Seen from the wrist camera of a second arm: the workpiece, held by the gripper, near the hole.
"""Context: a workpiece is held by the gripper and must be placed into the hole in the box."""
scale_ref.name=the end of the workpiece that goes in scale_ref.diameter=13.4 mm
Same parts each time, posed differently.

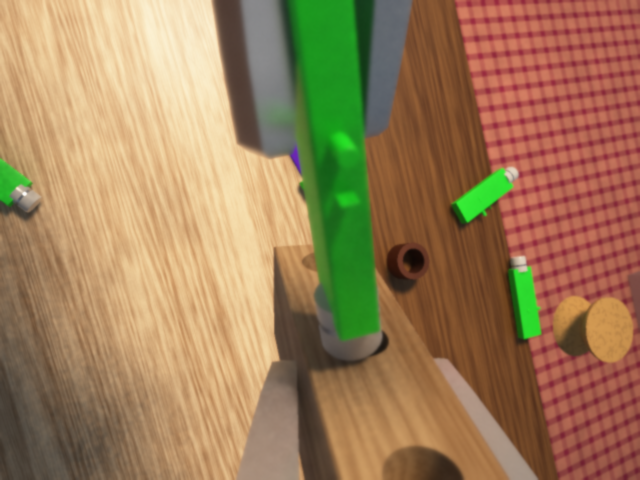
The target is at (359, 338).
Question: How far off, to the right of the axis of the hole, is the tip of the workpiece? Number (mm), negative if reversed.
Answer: -1.8
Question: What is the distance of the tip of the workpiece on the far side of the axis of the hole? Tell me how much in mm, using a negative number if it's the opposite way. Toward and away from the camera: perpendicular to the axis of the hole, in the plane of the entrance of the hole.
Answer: -4.8
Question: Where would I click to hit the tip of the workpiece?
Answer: (351, 338)
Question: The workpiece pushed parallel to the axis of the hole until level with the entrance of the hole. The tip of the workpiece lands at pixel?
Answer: (351, 350)

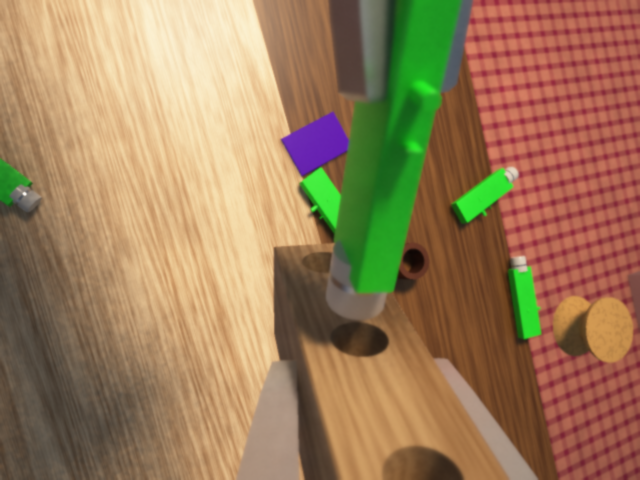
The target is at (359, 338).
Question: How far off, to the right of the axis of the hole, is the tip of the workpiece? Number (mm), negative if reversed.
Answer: -1.8
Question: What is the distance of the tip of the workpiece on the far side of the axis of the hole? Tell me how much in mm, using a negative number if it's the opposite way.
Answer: 1.5
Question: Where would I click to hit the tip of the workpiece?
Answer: (354, 301)
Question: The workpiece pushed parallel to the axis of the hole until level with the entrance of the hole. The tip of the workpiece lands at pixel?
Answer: (352, 334)

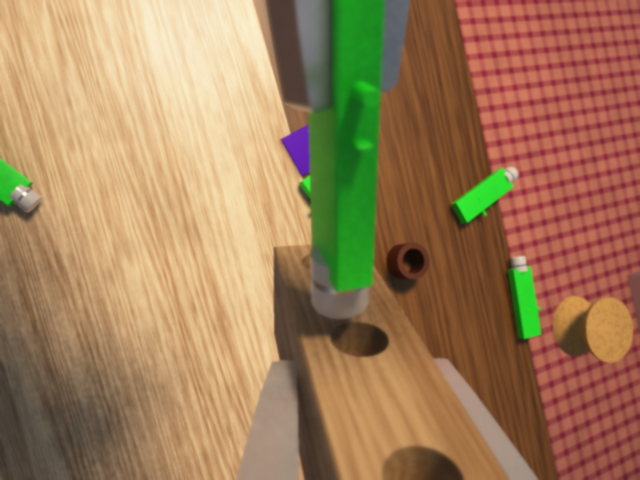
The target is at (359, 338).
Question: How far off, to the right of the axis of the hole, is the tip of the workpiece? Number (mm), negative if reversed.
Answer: -5.2
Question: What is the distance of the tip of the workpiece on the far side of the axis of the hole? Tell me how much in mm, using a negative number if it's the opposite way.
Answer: 4.1
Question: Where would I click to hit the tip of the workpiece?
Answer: (339, 302)
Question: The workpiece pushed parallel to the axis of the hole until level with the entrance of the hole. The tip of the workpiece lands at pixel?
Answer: (338, 326)

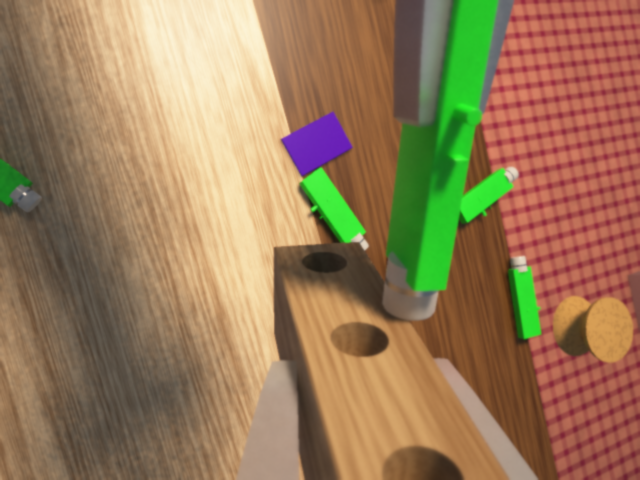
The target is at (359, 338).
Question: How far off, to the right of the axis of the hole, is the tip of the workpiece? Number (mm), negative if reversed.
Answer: 10.9
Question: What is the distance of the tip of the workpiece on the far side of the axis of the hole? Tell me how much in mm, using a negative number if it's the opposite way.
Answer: 15.6
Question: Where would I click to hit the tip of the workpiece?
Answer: (408, 307)
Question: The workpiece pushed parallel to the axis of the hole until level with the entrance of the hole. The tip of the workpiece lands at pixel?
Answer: (408, 308)

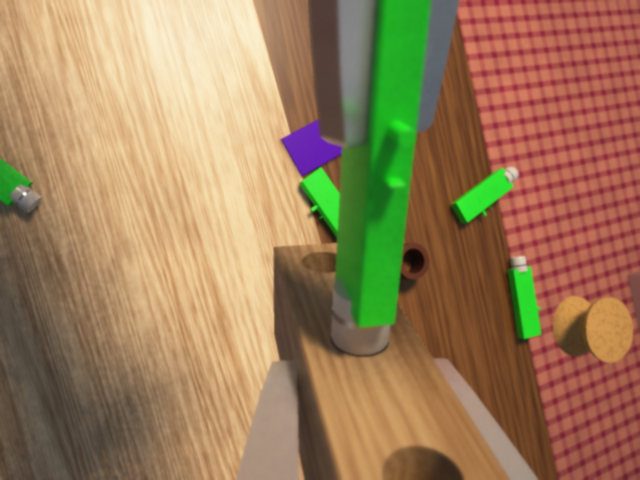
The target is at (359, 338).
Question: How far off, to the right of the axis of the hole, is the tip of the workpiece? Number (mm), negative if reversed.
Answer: 0.0
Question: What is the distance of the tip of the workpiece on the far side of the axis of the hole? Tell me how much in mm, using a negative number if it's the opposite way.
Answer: 0.0
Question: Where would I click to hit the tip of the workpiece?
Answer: (359, 338)
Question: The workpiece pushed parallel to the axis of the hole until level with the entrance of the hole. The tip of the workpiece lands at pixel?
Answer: (359, 338)

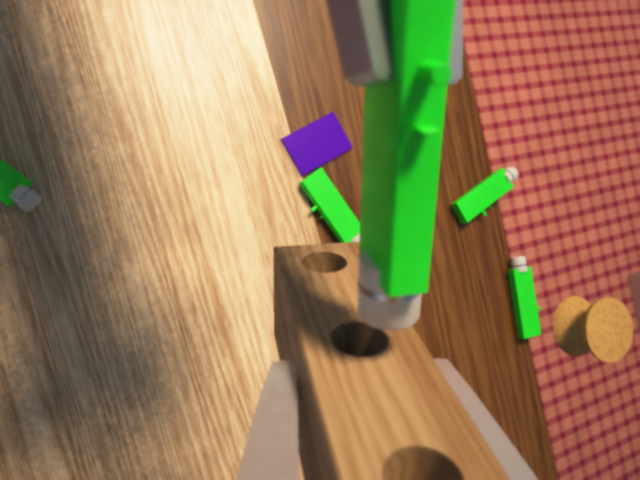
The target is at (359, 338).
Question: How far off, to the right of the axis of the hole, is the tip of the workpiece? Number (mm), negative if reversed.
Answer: 5.8
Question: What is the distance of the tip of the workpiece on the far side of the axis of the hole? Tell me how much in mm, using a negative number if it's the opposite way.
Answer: -4.0
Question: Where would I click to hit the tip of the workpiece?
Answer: (388, 313)
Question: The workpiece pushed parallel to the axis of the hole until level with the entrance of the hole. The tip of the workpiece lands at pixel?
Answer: (384, 352)

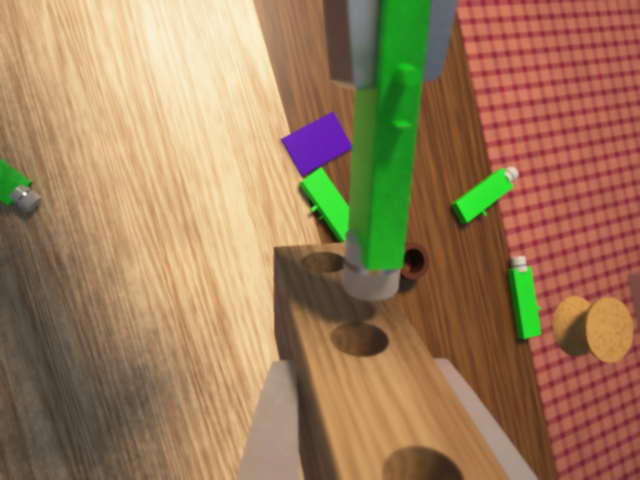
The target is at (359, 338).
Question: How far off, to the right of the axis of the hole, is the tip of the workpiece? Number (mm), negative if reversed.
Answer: 1.5
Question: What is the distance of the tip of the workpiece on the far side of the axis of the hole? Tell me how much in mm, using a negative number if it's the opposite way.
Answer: 9.2
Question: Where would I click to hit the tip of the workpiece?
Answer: (370, 286)
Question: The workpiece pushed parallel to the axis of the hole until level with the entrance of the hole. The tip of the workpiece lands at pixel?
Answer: (367, 317)

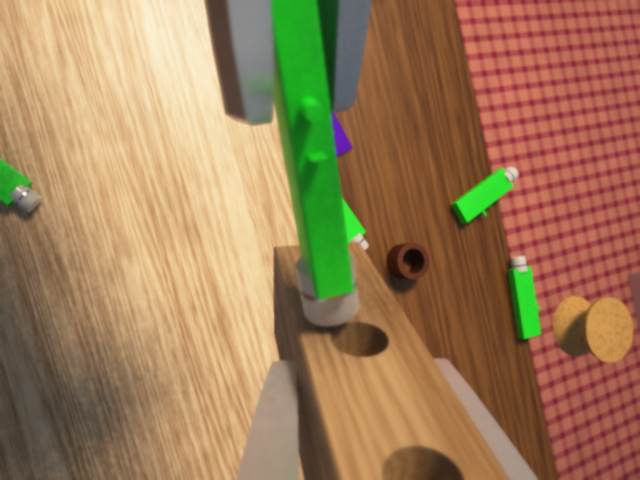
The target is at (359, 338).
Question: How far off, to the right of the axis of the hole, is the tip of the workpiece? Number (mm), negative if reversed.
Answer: -7.0
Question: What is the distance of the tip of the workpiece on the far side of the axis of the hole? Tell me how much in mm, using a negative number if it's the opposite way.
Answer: 5.9
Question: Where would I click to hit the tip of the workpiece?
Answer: (331, 310)
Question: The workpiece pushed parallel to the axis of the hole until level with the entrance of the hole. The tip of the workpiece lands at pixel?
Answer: (331, 322)
